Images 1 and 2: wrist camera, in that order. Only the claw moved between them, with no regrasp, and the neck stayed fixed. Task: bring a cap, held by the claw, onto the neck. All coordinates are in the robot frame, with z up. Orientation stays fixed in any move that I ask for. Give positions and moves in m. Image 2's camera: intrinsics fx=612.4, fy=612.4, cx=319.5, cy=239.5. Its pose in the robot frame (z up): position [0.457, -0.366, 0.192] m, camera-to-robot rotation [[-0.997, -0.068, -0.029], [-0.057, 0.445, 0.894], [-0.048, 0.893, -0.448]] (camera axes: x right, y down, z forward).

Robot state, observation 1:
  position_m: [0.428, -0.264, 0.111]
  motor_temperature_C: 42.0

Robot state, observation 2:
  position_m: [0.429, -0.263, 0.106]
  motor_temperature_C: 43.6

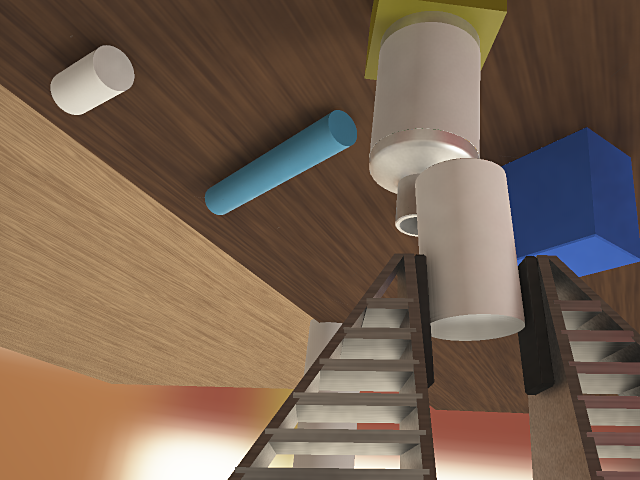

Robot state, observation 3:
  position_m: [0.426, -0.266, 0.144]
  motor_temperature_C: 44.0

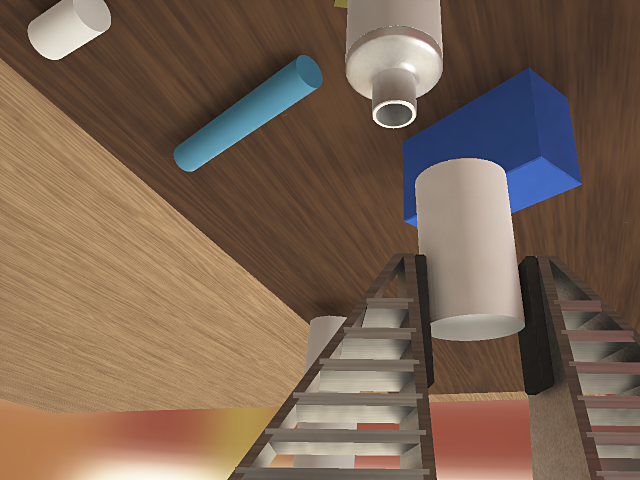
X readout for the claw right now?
0.426
